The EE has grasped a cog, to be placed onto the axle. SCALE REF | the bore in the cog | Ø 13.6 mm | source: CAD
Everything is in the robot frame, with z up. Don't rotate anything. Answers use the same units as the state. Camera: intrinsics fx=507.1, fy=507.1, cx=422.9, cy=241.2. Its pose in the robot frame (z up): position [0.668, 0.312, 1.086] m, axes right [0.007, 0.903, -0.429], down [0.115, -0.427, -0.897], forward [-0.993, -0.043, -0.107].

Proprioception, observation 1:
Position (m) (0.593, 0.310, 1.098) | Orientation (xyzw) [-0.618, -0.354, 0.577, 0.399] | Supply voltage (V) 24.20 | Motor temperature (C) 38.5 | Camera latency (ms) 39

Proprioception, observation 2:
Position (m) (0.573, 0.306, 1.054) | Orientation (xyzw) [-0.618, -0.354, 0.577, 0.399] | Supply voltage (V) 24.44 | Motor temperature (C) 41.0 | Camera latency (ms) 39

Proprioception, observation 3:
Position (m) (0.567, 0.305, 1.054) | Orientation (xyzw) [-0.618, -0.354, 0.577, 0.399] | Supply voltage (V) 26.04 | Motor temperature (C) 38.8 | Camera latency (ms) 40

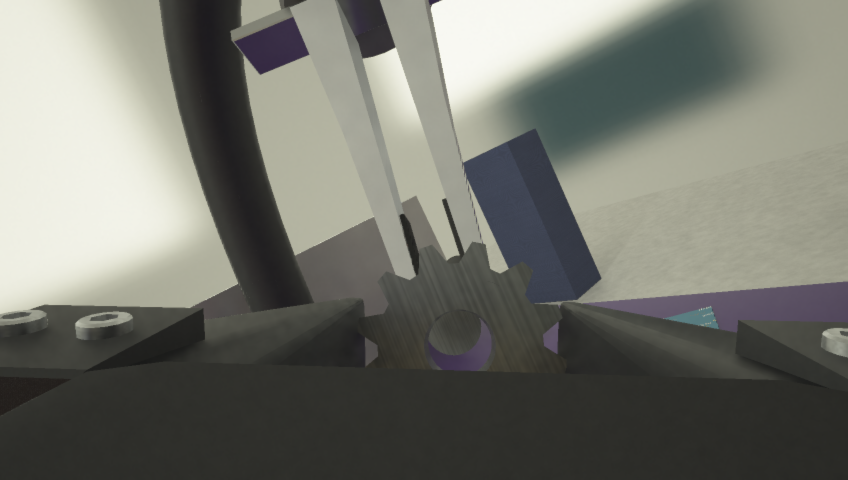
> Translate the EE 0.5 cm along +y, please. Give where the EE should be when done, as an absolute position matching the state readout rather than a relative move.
(0.567, 0.310, 1.054)
